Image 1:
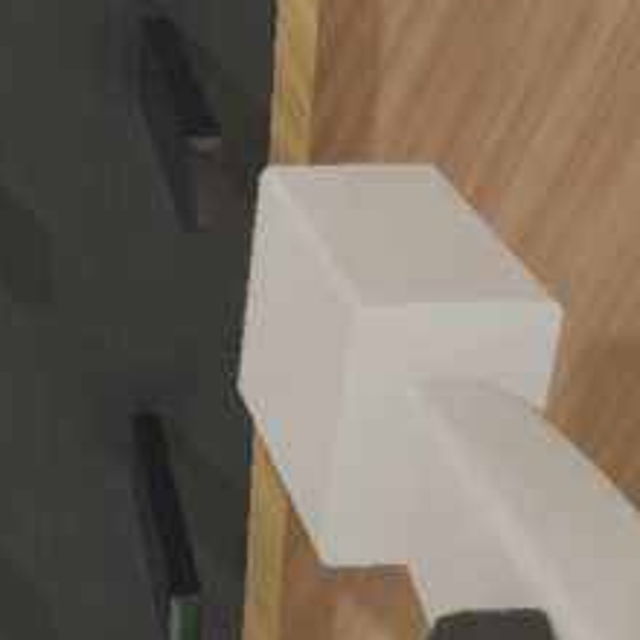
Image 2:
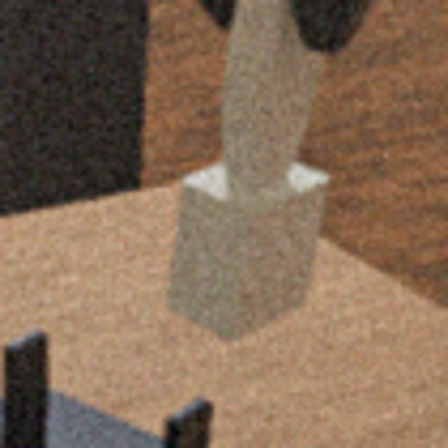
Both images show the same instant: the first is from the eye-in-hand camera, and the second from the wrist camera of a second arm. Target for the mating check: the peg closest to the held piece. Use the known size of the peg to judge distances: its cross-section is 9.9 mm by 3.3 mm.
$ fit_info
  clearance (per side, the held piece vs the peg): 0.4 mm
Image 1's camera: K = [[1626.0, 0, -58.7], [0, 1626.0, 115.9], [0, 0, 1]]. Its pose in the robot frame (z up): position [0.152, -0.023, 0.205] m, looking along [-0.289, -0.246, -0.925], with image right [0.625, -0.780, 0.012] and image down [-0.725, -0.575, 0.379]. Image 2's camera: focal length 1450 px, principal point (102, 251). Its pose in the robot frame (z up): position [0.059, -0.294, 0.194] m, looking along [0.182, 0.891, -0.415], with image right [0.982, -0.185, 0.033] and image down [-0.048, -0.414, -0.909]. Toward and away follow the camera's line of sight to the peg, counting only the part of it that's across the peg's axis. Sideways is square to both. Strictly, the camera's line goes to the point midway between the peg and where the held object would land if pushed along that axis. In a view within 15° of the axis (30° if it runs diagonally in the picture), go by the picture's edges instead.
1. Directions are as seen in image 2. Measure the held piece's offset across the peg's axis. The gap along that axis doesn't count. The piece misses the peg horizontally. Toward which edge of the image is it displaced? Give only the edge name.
right
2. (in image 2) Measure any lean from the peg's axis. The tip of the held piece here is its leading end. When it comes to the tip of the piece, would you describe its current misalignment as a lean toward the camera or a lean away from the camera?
Away
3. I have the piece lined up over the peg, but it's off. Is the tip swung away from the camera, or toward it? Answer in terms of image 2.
Away from the camera.
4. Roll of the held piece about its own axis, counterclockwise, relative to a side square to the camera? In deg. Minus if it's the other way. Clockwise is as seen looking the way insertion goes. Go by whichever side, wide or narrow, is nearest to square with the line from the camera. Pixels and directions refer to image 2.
-33
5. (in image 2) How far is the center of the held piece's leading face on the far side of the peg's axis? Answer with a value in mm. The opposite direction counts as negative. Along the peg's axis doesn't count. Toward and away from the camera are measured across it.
-2.7
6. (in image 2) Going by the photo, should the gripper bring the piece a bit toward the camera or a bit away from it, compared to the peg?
A bit away from the camera, 2.7 mm.
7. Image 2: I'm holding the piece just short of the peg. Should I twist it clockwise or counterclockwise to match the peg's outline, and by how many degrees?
Counterclockwise, 3 degrees.
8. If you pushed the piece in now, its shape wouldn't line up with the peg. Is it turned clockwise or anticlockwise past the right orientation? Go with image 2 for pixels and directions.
It's turned clockwise past it.
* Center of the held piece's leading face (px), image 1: (335, 281)
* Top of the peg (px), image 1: (204, 189)
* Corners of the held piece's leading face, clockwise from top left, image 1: (260, 164), (438, 162), (404, 389), (236, 394)
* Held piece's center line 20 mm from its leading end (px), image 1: (422, 413)
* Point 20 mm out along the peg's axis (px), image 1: (243, 290)
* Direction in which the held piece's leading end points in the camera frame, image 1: [-0.08, -0.37, 0.92]
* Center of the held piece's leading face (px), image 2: (237, 306)
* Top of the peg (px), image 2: (189, 407)
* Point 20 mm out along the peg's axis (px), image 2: (196, 304)
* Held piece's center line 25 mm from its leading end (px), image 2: (258, 167)
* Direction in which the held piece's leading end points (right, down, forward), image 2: [-0.09, 0.89, 0.45]
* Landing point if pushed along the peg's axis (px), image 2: (228, 418)
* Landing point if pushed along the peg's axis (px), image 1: (281, 172)
